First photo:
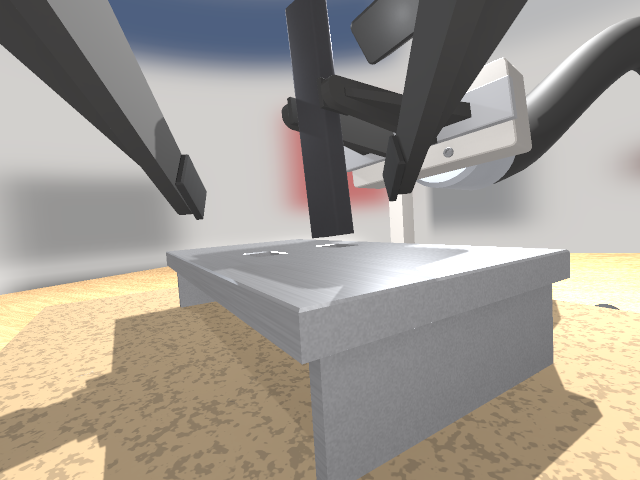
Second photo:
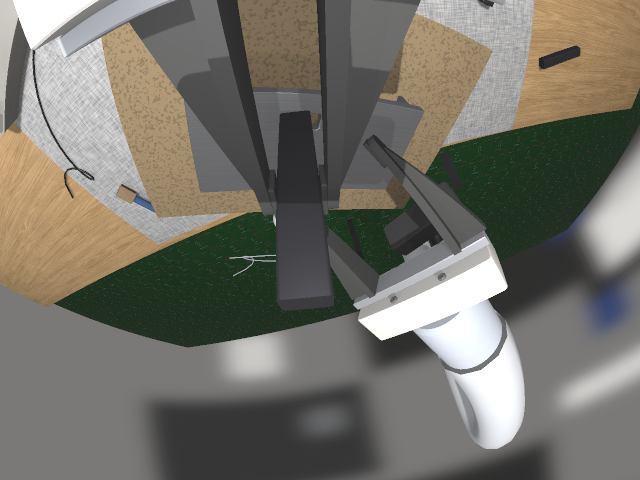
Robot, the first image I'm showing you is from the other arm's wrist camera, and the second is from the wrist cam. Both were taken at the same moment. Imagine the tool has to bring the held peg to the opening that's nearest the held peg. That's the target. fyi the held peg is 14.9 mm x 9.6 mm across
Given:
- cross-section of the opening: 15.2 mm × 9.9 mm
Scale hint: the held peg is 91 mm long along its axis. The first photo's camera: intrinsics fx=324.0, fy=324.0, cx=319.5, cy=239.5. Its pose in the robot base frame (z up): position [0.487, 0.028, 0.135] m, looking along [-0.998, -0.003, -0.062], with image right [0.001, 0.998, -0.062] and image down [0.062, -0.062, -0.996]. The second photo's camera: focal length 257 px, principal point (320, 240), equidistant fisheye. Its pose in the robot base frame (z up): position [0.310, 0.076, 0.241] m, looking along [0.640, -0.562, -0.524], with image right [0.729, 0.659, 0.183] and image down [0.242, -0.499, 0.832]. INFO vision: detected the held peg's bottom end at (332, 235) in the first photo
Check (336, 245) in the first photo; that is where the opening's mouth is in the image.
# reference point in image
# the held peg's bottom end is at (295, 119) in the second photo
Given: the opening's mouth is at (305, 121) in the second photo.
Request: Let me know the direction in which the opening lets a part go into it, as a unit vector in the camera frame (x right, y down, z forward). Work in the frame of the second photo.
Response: [-0.18, -0.83, 0.52]
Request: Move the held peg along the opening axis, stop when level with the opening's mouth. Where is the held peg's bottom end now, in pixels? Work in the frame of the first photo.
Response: (333, 244)
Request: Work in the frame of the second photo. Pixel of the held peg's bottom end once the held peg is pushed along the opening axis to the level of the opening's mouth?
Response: (294, 116)
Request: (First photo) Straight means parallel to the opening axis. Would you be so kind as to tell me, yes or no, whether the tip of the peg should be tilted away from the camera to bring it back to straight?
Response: Yes
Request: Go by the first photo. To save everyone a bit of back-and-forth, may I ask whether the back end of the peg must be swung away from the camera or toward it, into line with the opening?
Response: Toward
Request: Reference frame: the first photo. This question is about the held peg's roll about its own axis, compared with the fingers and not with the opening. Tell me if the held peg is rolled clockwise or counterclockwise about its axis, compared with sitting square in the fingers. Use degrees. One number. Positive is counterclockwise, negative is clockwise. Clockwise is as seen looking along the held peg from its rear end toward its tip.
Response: 0
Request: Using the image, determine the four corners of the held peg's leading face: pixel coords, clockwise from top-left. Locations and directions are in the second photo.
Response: (279, 113), (310, 110), (311, 126), (282, 129)
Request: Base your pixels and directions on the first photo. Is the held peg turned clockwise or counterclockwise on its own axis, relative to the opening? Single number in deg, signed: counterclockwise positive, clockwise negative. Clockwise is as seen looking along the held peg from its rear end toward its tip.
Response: +13
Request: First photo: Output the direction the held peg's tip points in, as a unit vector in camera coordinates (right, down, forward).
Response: [0.12, 0.99, -0.01]
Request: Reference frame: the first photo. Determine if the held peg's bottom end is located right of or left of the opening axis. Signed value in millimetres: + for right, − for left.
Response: -1
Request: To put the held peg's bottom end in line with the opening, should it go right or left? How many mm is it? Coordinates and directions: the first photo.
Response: 1 mm right
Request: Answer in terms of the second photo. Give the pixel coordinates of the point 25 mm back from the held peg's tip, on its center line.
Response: (297, 149)
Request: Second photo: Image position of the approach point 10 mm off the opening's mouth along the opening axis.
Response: (308, 131)
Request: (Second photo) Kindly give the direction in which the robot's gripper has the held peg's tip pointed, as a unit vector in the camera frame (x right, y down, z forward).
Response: [-0.09, -0.84, 0.54]
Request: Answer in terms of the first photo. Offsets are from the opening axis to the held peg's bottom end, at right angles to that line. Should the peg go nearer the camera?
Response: Yes
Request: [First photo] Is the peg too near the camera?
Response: No
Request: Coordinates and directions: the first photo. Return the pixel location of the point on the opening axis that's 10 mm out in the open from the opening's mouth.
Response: (334, 218)
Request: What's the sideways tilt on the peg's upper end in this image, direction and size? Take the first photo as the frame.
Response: Left, 3°
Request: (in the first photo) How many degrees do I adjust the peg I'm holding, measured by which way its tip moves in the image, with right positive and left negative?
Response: -3°
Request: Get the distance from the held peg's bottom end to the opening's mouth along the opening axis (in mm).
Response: 3
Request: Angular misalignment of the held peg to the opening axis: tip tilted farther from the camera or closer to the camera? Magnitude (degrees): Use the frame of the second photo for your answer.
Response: 1 deg farther
